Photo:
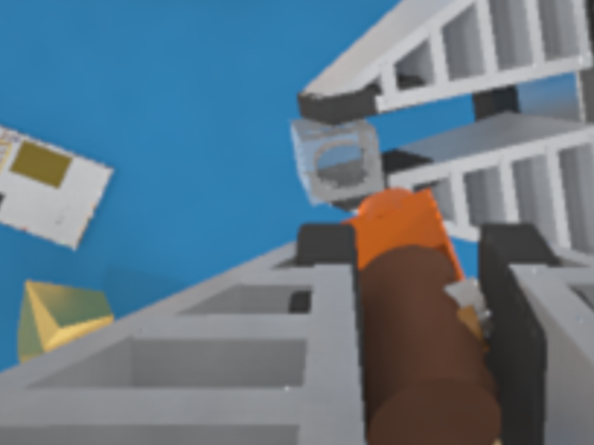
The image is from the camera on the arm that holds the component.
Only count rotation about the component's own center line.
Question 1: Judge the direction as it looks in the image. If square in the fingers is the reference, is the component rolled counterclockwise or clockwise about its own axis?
counterclockwise
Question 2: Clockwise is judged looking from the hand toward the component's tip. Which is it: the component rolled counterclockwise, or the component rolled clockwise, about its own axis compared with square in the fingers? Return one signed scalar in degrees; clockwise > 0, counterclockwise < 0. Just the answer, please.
-21.6
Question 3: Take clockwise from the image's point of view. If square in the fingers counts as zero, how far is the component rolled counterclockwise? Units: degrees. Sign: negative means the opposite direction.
21.6
